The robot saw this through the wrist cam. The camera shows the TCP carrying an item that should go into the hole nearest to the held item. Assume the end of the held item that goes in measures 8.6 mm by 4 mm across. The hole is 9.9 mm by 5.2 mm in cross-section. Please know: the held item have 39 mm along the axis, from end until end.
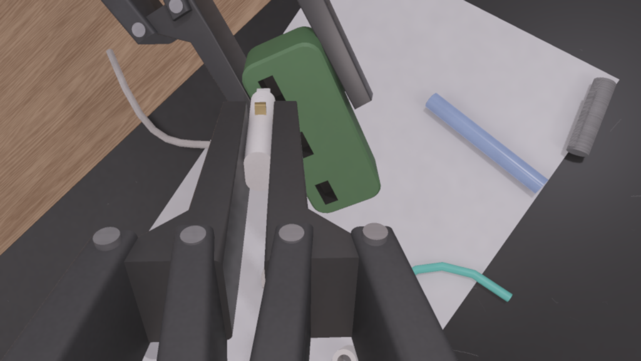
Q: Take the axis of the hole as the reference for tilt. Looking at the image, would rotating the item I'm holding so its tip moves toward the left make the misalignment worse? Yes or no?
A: Yes
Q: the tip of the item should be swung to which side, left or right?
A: right
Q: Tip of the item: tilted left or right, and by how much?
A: Left by 2°
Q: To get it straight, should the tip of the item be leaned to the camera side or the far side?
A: Lean it 2° to the far side.
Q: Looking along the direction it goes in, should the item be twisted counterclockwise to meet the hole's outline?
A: Yes.
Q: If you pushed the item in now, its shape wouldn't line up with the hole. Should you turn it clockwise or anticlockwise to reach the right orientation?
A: Turn it anticlockwise.
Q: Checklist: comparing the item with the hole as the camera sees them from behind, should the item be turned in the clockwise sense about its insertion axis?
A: No
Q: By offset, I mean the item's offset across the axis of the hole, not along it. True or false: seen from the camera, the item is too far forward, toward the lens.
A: False
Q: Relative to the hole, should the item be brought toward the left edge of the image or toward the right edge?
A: It should be brought toward the right edge.
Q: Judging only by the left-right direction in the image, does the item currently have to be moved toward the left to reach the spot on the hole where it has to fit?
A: No
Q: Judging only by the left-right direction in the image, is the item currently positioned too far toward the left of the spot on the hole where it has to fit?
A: Yes
